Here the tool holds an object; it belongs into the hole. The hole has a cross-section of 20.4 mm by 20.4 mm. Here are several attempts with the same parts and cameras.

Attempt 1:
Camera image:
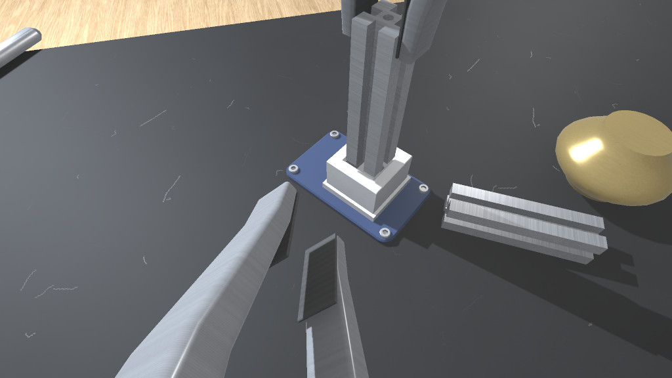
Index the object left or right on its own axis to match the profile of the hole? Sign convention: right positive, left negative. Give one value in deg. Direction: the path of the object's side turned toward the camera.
0.0
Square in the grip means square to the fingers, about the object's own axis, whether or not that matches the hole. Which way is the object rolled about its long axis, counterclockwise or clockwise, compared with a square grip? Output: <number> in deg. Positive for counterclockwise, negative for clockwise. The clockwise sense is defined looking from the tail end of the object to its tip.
0.0
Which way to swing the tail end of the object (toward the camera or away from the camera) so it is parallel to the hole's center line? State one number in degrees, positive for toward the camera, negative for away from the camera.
-0.4
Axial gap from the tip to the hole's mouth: 6.0 mm

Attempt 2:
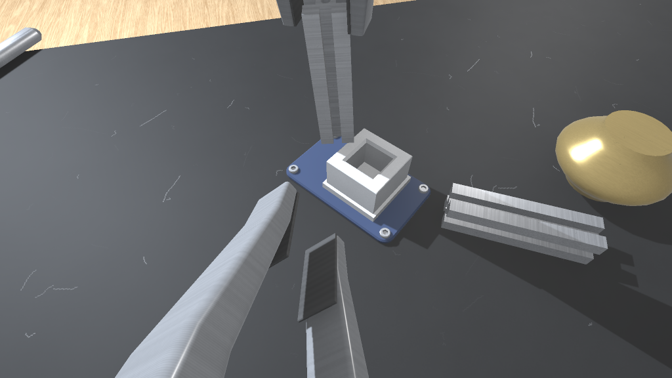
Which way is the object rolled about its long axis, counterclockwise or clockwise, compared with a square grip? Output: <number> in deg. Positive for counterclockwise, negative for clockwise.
18.9
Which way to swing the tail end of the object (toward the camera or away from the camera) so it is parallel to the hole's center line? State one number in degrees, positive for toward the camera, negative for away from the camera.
-3.0
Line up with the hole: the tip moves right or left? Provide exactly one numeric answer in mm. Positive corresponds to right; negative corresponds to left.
20.6
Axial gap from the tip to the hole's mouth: 1.4 mm

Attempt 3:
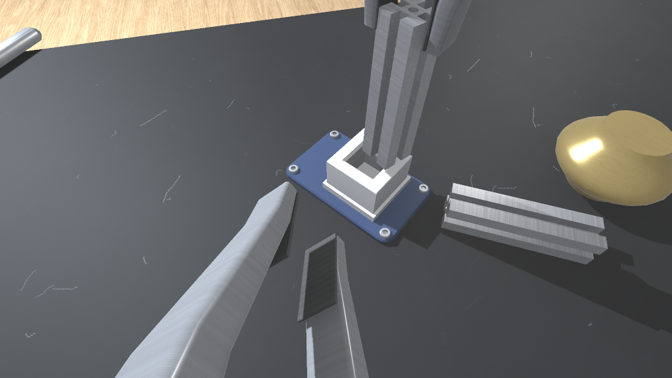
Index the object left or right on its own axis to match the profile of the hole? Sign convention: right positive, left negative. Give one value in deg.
12.2
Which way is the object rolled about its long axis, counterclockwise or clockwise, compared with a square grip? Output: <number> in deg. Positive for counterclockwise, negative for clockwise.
-12.3
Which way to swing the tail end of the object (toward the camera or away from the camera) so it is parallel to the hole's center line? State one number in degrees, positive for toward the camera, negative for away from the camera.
2.2
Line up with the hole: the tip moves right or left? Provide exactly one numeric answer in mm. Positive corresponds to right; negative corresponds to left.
-8.9
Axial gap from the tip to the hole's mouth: 4.1 mm
